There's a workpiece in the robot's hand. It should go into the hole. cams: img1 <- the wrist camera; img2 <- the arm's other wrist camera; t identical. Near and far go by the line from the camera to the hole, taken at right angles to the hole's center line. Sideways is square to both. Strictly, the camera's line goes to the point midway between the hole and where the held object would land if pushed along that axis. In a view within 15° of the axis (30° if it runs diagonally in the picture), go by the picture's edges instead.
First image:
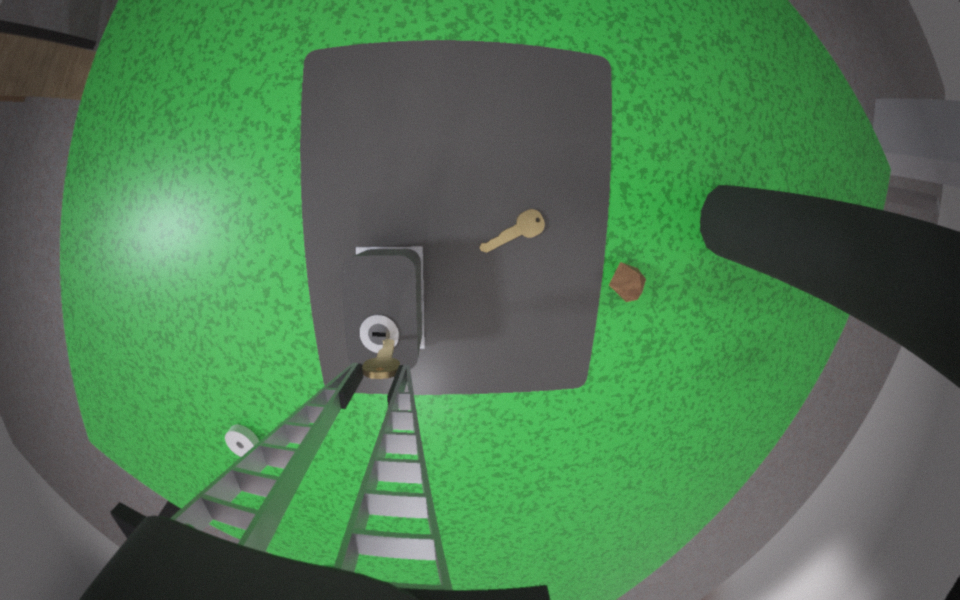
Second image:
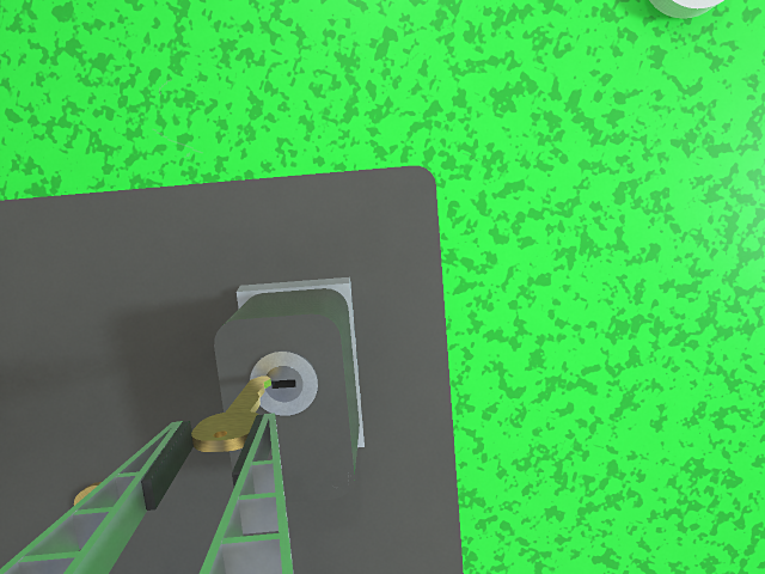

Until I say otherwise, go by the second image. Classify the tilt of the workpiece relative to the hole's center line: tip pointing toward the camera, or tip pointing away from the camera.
toward
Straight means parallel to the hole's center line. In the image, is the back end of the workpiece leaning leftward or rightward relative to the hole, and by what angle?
Leftward, 3°
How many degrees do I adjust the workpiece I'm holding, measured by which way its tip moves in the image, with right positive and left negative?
-3°
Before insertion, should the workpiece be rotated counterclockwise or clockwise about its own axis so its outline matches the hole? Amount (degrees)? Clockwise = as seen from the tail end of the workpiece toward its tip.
0°
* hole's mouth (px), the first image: (379, 334)
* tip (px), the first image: (388, 340)
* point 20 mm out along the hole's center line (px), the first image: (372, 345)
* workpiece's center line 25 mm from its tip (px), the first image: (384, 355)
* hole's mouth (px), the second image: (283, 384)
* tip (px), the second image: (264, 379)
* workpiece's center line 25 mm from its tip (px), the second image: (244, 407)
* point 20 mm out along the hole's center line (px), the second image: (273, 405)
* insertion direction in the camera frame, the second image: [0.01, -0.21, 0.98]
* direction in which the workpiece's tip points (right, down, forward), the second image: [0.07, -0.22, 0.97]
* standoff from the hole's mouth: 2.5 mm
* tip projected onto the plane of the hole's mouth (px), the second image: (265, 377)
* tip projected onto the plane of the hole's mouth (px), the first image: (389, 339)
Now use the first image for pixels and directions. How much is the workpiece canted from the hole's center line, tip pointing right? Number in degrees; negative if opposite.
-3
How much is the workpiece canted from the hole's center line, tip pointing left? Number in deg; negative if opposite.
3
